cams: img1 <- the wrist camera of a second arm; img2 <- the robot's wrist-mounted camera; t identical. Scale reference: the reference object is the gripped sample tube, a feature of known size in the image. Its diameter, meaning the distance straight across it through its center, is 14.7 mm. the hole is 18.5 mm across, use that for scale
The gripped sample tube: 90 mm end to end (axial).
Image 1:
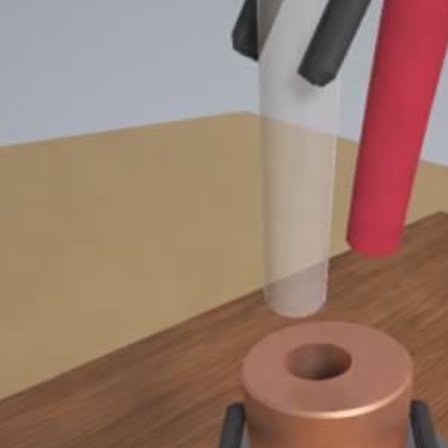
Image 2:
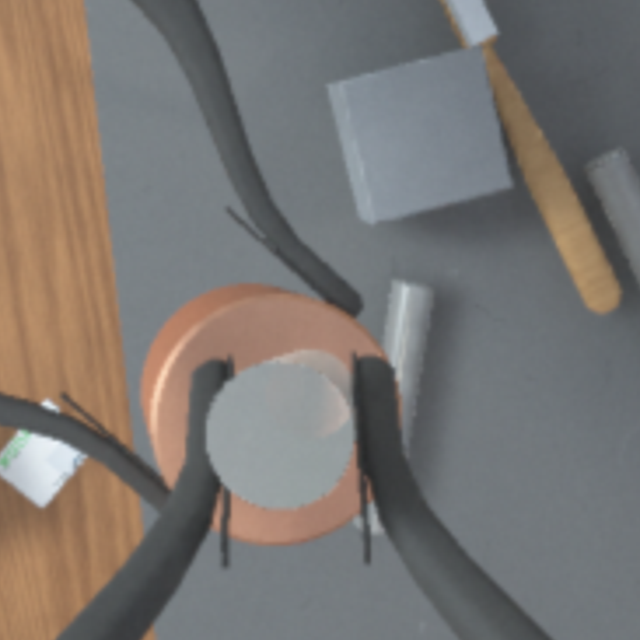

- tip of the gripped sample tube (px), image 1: [295, 299]
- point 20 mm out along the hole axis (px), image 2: [307, 430]
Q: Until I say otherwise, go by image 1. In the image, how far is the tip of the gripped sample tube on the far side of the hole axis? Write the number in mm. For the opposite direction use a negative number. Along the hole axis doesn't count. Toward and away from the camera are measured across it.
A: -3.5
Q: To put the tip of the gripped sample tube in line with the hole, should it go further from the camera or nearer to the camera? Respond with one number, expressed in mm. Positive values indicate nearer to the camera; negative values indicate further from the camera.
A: -3.5
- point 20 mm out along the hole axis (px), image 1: [315, 293]
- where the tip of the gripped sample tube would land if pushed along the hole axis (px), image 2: [292, 380]
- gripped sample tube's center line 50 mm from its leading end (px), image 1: [299, 81]
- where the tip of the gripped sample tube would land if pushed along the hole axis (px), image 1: [298, 368]
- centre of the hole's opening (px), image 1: [317, 360]
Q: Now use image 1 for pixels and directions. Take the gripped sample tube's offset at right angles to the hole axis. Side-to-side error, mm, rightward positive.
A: -5.1 mm
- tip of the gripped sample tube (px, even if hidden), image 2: [310, 393]
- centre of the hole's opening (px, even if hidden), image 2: [289, 414]
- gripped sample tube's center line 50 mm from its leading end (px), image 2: [297, 411]
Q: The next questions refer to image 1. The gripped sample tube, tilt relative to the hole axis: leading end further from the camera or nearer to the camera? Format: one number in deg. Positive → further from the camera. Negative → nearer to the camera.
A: 12
